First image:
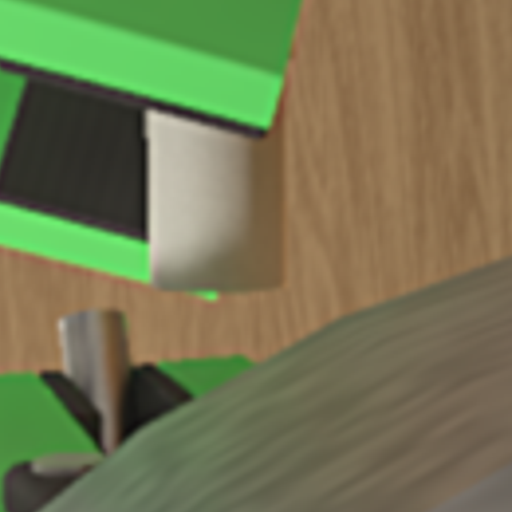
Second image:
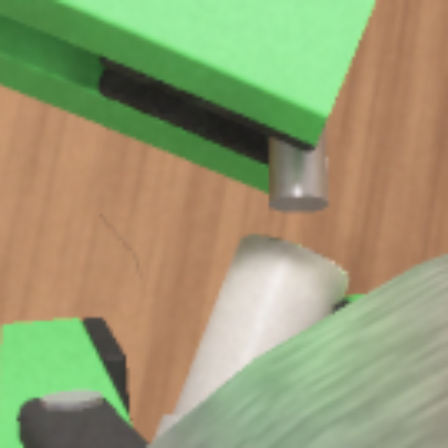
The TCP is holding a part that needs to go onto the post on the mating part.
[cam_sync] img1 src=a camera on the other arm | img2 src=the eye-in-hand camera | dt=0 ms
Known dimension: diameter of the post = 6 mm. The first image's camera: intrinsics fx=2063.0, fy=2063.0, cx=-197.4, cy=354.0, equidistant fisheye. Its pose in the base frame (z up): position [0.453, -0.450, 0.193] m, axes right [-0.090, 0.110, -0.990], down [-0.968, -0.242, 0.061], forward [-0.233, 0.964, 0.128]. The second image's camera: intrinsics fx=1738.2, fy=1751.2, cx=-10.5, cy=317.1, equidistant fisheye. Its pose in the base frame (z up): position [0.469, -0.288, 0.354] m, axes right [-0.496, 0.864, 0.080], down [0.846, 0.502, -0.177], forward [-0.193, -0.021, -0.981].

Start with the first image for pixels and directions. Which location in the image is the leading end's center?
[218, 288]
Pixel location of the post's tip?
[92, 318]
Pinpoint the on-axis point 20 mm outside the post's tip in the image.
[67, 109]
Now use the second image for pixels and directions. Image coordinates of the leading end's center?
[295, 258]
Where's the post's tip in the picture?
[298, 204]
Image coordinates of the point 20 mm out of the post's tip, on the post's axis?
[301, 403]
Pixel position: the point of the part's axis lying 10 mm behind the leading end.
[262, 345]
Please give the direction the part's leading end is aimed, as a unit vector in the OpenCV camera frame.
[0.37, -0.92, 0.14]
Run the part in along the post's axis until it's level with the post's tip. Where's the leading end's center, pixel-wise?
[294, 237]
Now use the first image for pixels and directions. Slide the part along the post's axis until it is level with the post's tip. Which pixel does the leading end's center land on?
[221, 311]
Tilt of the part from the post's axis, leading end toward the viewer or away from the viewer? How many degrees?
19.7 degrees away
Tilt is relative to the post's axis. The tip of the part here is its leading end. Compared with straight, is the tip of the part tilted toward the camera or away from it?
The tip is tilted 19.7° away from the camera.
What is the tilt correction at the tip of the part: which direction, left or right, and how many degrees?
Right, 6.9°
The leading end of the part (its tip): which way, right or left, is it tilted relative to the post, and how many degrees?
Left, 6.9°
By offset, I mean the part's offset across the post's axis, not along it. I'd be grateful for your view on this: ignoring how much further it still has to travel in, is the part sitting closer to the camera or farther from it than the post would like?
farther
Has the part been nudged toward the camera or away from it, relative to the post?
Away from it
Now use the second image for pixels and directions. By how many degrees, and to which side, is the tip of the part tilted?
20.8° to the right
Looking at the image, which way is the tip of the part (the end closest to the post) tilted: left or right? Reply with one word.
right
